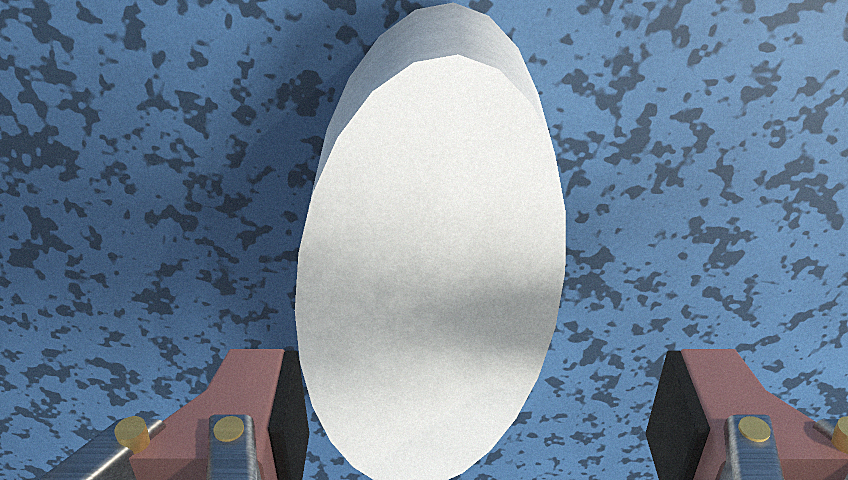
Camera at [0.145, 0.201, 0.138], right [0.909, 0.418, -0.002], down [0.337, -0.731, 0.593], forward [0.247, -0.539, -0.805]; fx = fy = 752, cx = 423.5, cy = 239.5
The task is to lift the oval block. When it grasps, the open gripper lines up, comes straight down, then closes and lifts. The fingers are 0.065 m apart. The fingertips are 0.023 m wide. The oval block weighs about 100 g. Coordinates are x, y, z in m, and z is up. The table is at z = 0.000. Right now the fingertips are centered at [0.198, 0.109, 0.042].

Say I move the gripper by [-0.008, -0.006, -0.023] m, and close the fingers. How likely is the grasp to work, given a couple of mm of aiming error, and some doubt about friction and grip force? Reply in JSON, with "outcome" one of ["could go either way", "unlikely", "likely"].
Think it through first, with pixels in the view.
Open fingertips: [271, 316] and [579, 316]
Their height above the table: 0.020 m
Way in: clear.
The fingers overlap it by 0.005 m from their tips.
Width at the pads: 0.053 m
Once gripped, the pads press on it head-on.
Weight: about 100 g
Center of mass: [426, 281], 0.003 m horizontally from the middle of where it's gripped
The pads can hold that.
Answer: {"outcome": "likely"}

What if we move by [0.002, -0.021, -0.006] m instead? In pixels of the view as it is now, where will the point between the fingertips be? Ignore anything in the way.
[440, 438]
